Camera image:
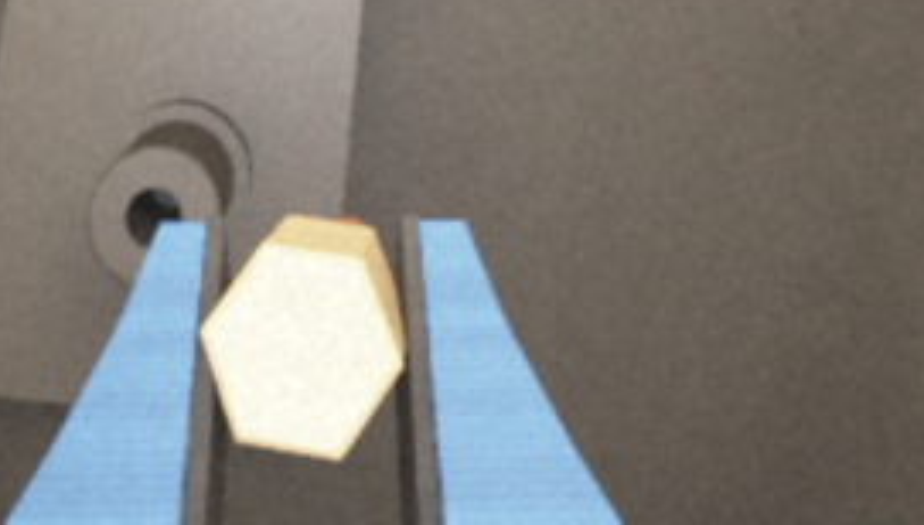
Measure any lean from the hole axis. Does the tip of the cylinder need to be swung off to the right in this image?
No.
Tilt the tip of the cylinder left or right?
Left
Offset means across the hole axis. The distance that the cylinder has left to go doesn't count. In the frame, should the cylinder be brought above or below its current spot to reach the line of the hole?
Below
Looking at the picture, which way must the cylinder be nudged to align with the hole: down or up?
Down
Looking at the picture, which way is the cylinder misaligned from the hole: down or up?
Up
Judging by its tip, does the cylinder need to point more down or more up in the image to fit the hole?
up
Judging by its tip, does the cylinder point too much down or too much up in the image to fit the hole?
down
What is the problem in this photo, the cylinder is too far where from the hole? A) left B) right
B
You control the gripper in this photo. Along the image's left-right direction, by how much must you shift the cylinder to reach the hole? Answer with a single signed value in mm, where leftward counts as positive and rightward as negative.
+21 mm
